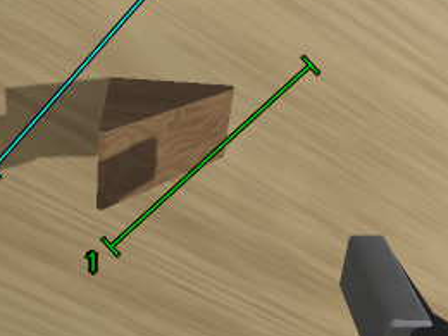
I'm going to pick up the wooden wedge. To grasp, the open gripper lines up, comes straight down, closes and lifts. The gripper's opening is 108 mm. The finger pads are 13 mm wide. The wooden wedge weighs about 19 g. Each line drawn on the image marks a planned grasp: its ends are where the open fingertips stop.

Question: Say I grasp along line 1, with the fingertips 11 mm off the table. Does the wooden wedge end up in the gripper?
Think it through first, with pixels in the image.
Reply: Open fingertips: (110, 247) and (310, 65)
Way in: clear.
The fingers overlap it by 8 mm from their tips.
They meet a corner or a slope.
That's too steep for friction to hold.
Answer: No.
